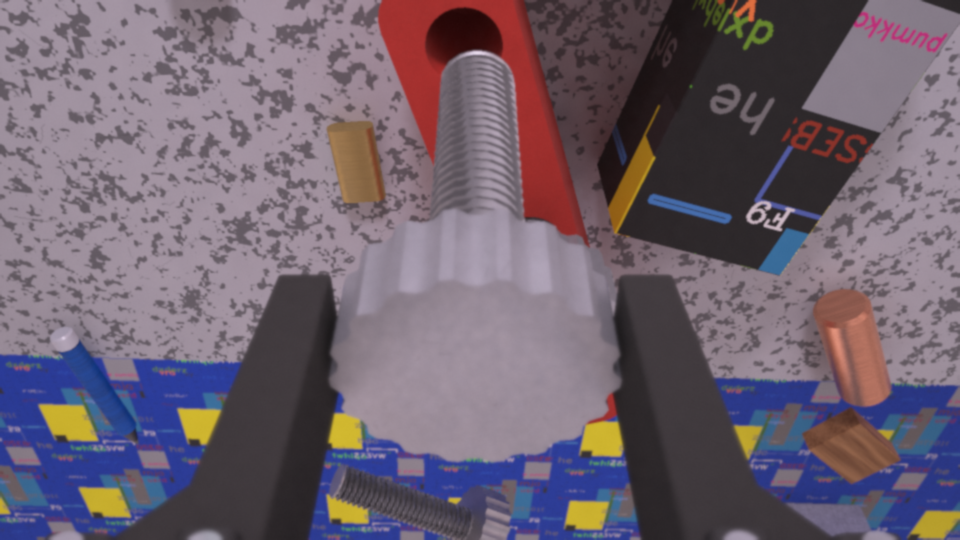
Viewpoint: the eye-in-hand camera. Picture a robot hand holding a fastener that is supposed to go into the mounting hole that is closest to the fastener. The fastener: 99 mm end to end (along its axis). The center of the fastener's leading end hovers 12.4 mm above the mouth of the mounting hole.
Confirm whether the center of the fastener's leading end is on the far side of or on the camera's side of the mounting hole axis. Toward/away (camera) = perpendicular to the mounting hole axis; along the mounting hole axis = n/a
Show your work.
Tip at (477, 83), mounting hole at (464, 46)
Gap along the axis ≈ 12.4 mm
Pushed straight in, it lands at (477, 64)
Its miss has a component of 17.9 px away from the camera
Scale that way ≈ 3.53 px/mm
Offset = 17.9 / 3.53 = 5.1 mm
Final answer: far side
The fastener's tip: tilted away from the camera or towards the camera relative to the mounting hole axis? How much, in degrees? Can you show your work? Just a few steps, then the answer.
Tip at (477, 83)
50 mm back along its center line: (476, 200)
If it were straight, that would be at (477, 182)
The difference has a component of 18.9 px away from the camera
At about 4.05 px/mm, that's 18.9 / 4.05 = 4.7 mm
Its back end leans asin(4.7 / 50) = 5° that way, so its tip points towards the camera
Final answer: 5 deg towards
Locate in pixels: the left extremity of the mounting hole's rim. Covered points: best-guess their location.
(425, 45)
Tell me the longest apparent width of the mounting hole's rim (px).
78
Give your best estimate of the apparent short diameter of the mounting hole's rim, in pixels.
76
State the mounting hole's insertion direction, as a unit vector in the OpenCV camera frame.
[0.00, -0.62, 0.79]
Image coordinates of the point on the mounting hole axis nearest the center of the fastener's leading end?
(463, 64)
